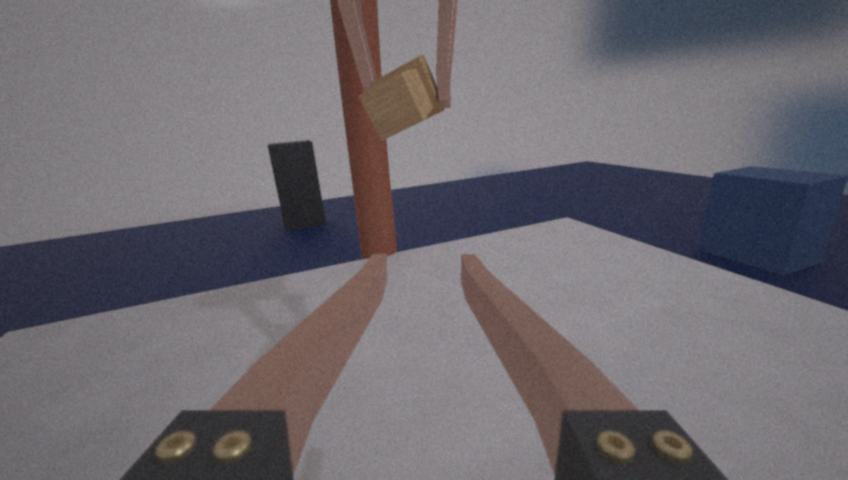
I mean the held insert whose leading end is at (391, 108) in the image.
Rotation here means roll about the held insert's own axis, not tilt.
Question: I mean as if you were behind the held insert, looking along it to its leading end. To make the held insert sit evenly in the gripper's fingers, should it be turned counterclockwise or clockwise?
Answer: counterclockwise
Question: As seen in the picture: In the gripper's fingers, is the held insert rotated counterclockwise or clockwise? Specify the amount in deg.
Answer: 14.5° counterclockwise
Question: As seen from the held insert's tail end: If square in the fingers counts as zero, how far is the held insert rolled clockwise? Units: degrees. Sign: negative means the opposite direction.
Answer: 14.5
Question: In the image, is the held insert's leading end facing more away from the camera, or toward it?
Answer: toward
